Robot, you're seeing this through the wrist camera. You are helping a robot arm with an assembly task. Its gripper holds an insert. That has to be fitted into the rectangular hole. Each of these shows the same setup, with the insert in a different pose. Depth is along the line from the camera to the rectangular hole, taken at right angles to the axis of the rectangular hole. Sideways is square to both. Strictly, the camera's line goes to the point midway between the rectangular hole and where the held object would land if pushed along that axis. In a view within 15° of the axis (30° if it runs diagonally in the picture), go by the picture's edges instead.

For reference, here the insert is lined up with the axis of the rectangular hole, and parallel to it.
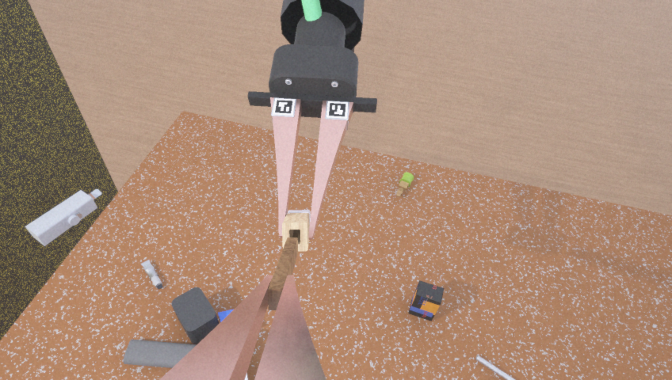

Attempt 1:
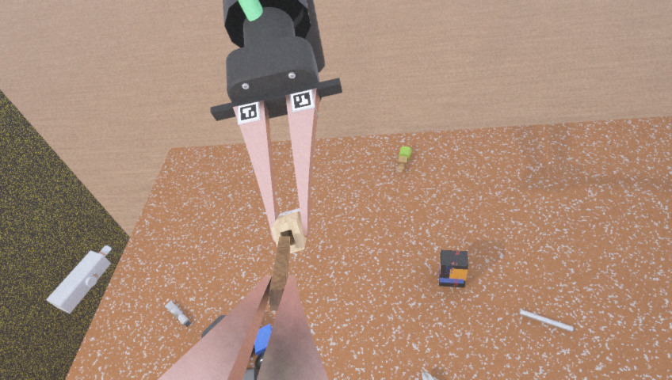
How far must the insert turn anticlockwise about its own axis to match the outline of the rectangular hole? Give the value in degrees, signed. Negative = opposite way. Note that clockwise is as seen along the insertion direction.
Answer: 16

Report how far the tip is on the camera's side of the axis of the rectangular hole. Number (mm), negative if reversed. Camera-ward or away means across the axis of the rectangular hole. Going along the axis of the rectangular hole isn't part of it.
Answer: -2

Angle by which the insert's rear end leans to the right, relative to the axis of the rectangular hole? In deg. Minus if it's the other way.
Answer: 4

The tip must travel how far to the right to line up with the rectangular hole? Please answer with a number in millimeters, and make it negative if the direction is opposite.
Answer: 1
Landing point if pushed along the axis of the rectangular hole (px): (285, 240)
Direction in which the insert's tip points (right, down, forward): [-0.07, -0.18, 0.98]

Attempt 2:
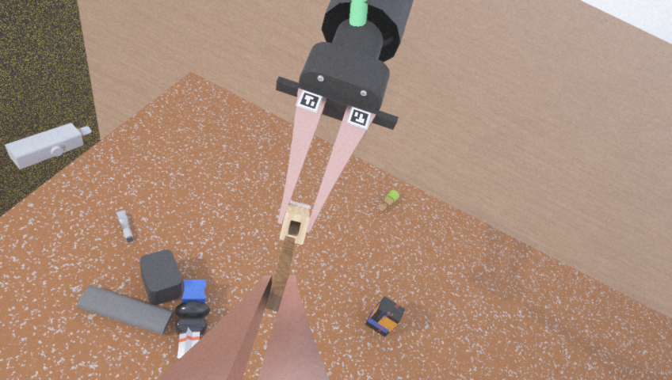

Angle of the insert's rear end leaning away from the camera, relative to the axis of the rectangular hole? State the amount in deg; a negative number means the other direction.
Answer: 0

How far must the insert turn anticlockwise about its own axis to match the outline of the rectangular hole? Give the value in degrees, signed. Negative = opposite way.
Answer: 3

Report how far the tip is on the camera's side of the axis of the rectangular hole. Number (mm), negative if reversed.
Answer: -3

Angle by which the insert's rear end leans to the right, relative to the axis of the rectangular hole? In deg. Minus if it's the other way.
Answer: 0

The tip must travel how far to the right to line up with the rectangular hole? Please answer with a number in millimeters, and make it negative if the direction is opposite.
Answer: 2
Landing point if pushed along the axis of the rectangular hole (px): (290, 233)
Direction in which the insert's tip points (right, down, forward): [-0.04, -0.17, 0.98]

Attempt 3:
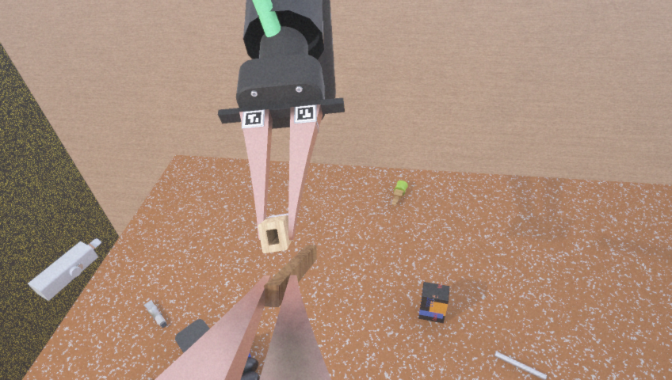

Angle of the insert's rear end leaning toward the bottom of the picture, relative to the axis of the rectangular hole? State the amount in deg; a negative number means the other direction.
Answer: 1

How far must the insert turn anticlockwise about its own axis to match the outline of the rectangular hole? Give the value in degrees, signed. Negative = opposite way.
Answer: 8

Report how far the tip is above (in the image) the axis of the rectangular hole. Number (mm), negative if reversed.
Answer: -6

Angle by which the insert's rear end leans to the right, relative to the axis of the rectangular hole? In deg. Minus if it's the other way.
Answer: -8

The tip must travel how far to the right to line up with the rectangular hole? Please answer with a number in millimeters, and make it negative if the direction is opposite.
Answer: -24
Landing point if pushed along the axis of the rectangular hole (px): (312, 247)
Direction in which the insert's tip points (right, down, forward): [0.16, -0.09, 0.98]

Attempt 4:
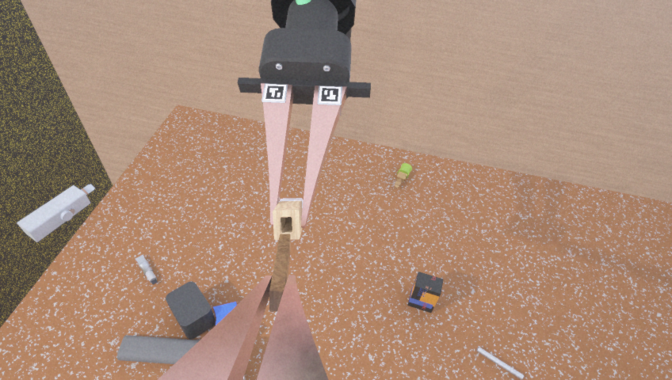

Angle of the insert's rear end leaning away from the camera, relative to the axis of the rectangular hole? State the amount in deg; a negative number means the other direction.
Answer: 0

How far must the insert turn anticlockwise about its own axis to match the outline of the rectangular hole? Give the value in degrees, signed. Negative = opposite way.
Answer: 2

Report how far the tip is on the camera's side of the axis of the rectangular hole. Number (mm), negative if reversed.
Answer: -7

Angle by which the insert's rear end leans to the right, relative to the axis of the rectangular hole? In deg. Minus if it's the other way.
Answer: 4

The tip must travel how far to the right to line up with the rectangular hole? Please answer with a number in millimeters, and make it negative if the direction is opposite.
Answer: -3
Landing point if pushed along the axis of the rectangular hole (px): (286, 236)
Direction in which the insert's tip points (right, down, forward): [-0.07, -0.20, 0.98]

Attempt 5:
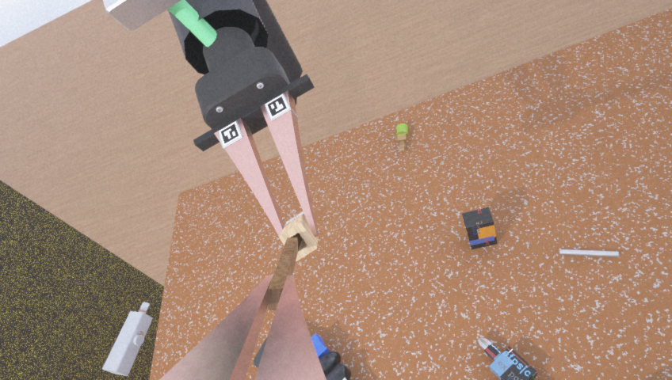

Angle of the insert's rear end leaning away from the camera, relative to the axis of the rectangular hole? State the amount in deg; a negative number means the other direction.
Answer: 0

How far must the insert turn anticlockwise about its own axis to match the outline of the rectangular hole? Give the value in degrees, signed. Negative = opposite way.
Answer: 32

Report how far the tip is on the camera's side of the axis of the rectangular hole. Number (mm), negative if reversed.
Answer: -1

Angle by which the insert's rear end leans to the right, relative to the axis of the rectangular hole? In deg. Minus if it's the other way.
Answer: 0

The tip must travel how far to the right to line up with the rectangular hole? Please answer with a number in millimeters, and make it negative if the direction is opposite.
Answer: 3
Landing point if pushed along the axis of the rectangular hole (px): (293, 243)
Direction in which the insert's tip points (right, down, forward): [0.00, -0.16, 0.99]

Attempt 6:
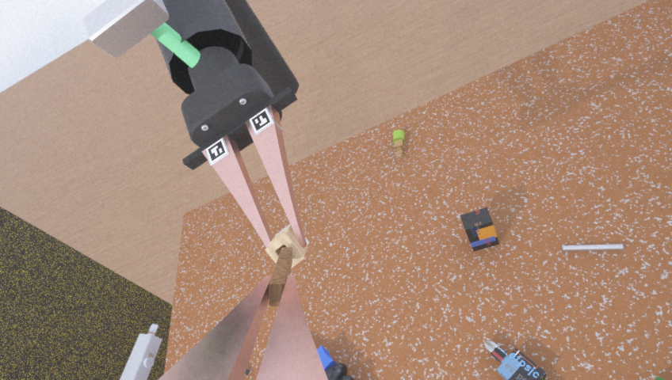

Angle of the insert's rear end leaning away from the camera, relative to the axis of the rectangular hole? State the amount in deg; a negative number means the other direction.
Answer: -5

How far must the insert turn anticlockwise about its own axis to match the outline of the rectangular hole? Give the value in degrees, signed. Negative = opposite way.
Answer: 36

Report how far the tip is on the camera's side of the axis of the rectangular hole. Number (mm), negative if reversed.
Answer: 1

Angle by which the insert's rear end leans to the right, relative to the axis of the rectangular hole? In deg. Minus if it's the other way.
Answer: 2

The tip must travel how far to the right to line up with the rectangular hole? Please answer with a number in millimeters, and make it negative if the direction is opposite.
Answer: -1
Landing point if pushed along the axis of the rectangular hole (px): (287, 253)
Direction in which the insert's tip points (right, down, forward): [-0.05, -0.06, 1.00]
